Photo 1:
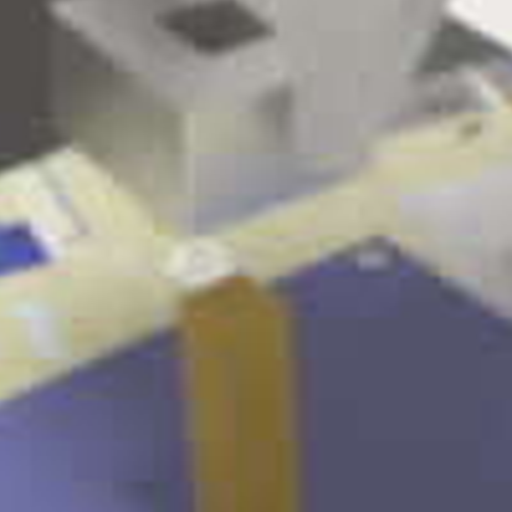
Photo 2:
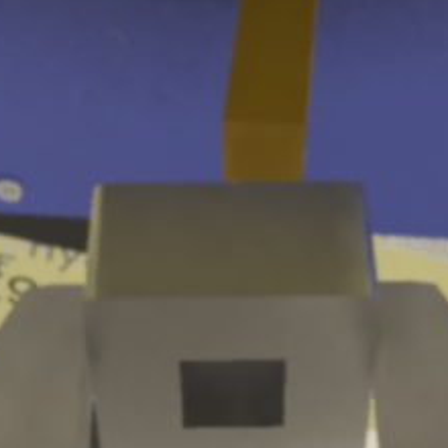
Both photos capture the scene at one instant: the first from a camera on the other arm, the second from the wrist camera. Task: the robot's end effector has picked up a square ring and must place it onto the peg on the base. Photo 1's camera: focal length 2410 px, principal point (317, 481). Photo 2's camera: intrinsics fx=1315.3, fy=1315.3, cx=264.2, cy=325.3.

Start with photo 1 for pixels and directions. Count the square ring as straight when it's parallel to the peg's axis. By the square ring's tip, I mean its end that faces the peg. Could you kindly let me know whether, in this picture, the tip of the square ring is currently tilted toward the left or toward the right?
The tip is tilted toward the left.

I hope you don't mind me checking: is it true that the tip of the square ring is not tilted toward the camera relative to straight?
Yes

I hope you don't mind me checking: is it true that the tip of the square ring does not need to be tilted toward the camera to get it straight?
No

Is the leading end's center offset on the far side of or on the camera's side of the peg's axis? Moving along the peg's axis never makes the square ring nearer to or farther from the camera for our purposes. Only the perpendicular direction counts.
far side

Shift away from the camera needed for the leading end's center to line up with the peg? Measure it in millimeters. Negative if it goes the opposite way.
-1.3
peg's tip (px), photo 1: (231, 291)
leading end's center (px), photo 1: (212, 150)
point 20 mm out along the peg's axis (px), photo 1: (218, 119)
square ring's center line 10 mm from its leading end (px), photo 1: (215, 62)
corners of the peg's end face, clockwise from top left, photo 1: (191, 289), (237, 268), (271, 292), (224, 313)
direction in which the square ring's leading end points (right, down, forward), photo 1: [-0.06, 0.75, 0.65]
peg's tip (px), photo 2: (262, 161)
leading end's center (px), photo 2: (231, 277)
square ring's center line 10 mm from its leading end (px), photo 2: (232, 359)
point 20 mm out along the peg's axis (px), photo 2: (244, 312)
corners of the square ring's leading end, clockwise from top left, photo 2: (92, 180), (367, 178), (351, 361), (113, 364)
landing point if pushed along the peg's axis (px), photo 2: (246, 160)
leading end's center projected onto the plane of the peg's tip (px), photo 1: (222, 284)

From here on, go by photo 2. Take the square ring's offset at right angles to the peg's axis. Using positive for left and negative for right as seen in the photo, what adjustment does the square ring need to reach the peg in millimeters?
-1.5 mm

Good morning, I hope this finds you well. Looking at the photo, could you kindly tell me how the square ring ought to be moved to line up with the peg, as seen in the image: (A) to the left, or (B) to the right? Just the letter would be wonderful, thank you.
B
